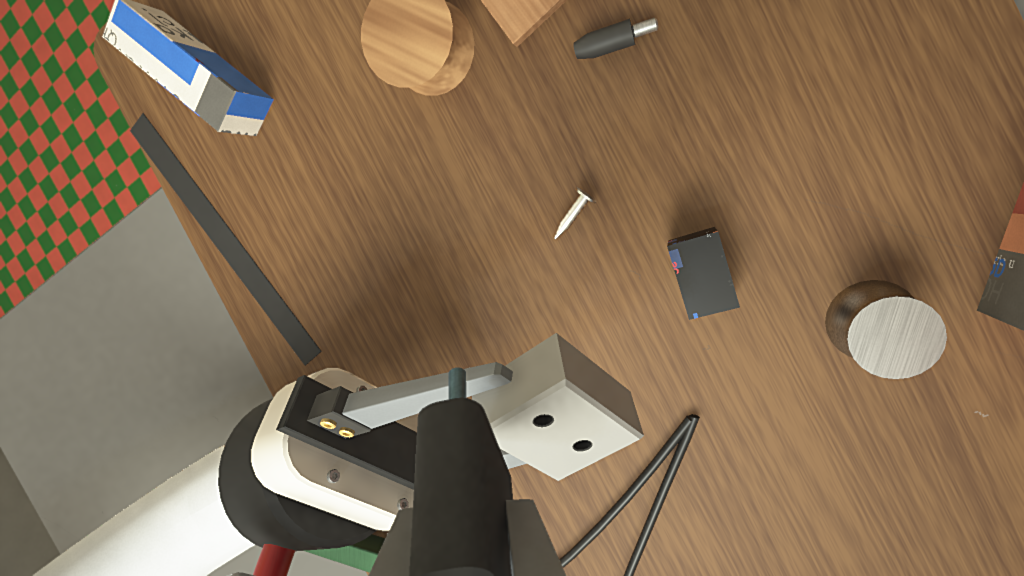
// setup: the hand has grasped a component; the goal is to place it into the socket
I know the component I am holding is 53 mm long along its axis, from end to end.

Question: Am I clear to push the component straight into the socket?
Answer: Not yet. Turn the component 30° anticlockwise, as seen from its tail end. Shift the component 26 mm to the right and 24 mm further from the camera. Then guide it straight in.
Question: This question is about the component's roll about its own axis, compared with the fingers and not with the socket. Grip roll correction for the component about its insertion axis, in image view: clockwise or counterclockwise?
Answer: clockwise
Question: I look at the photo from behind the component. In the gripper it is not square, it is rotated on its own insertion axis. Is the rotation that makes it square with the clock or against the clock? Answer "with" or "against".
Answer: with
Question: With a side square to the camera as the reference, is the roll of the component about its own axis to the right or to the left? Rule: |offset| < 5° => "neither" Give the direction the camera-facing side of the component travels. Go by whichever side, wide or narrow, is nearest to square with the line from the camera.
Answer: Left
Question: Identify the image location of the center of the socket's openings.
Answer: (563, 433)
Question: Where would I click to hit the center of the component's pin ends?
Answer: (466, 394)
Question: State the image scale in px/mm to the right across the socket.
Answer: 3.4
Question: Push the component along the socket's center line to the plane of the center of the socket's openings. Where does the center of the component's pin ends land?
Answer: (466, 393)
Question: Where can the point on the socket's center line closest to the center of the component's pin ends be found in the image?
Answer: (563, 434)
